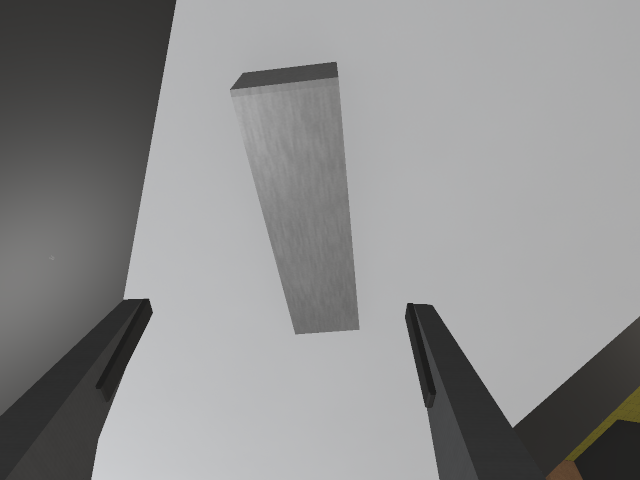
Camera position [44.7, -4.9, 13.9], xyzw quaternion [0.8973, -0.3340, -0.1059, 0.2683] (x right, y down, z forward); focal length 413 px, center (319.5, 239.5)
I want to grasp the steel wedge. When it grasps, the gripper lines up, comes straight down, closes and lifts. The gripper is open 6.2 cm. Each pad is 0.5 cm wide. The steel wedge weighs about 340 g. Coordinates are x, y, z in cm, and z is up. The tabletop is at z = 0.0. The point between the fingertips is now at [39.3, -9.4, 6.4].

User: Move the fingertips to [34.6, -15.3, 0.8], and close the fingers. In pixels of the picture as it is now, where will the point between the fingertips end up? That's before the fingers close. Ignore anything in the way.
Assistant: [305, 345]

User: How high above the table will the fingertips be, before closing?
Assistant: 0.8 cm

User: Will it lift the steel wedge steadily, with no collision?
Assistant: No
